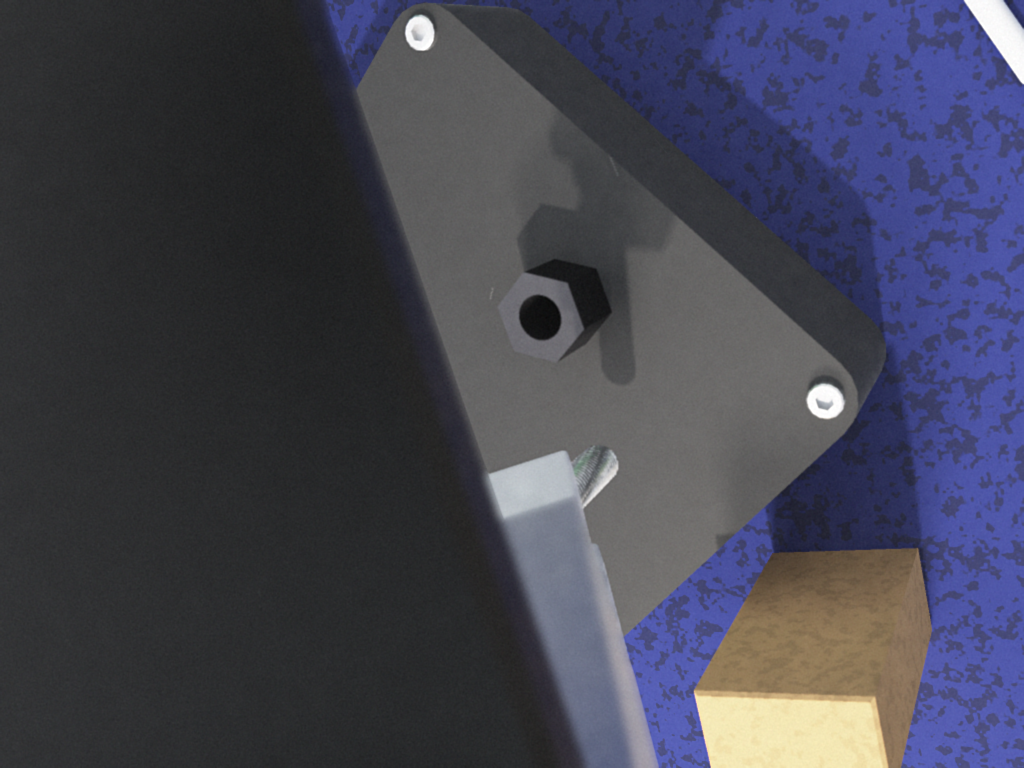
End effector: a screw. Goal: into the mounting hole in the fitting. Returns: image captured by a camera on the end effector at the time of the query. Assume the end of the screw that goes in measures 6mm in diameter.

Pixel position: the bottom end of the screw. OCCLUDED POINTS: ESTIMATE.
[600, 462]
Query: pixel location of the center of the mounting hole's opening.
[540, 317]
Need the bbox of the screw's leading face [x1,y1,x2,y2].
[582, 444, 618, 480]
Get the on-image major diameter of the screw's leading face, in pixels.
38 px
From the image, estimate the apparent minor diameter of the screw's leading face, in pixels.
34 px
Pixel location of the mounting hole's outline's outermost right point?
[561, 320]
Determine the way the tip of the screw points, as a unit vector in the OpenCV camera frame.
[0.37, -0.20, 0.91]
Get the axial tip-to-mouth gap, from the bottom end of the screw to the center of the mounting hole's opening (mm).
2.6 mm
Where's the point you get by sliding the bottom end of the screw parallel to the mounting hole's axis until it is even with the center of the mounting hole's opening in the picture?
[606, 456]
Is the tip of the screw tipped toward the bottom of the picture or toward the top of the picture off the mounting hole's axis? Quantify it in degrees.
down, 5°
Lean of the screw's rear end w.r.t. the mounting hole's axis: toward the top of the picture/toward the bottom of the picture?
up
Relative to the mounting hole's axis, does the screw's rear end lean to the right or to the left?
right
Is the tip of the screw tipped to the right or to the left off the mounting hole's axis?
left
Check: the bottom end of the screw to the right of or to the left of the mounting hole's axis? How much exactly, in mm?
right, 11.8 mm
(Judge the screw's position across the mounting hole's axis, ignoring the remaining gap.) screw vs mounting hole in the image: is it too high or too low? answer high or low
low
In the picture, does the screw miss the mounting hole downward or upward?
It misses downward in the picture.
